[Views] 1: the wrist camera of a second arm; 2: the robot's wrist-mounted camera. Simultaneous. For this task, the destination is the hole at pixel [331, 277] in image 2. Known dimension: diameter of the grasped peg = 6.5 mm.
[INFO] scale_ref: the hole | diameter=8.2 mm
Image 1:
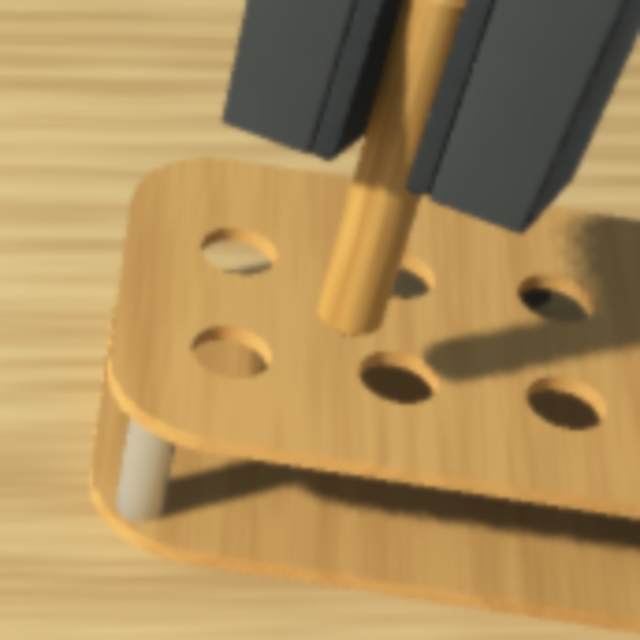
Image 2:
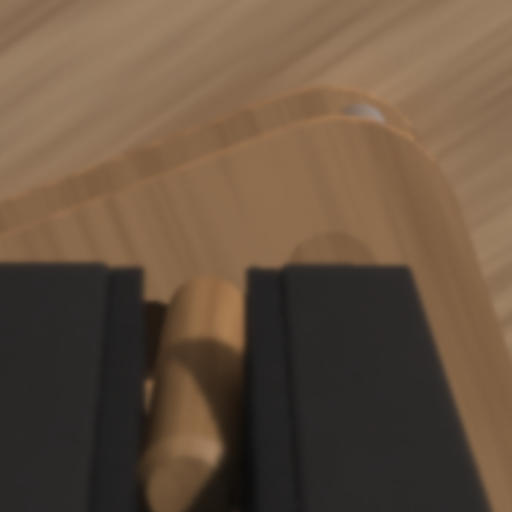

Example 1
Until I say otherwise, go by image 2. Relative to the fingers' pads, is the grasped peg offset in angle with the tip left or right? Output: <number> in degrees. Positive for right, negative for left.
2.0

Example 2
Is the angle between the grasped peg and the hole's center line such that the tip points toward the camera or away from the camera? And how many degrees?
1.9° away

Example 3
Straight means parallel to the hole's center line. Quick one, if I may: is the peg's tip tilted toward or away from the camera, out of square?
Away

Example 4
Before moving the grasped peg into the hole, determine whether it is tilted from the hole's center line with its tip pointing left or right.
right

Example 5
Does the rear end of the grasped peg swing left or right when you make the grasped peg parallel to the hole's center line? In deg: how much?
1.7° right

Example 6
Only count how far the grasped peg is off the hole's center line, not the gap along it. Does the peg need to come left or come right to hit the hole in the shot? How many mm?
Right, 10.7 mm

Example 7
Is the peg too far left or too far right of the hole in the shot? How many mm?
Left, 10.7 mm
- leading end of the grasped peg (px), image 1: (348, 320)
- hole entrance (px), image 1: (231, 351)
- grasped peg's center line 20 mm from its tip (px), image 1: (396, 156)
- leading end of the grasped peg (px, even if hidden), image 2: (207, 311)
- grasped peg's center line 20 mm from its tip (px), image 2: (198, 388)
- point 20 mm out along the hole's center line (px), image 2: (352, 351)
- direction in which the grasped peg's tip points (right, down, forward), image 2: [0.06, -0.29, 0.95]
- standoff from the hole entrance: 9.0 mm
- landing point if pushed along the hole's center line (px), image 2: (206, 280)
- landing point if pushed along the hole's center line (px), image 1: (330, 389)

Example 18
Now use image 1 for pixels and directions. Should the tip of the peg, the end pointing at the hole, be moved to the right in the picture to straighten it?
Yes

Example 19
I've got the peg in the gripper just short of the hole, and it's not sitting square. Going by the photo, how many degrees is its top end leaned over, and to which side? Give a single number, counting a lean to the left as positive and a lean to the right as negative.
-1.5°

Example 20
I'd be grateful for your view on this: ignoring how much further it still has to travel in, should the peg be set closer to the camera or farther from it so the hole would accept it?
farther
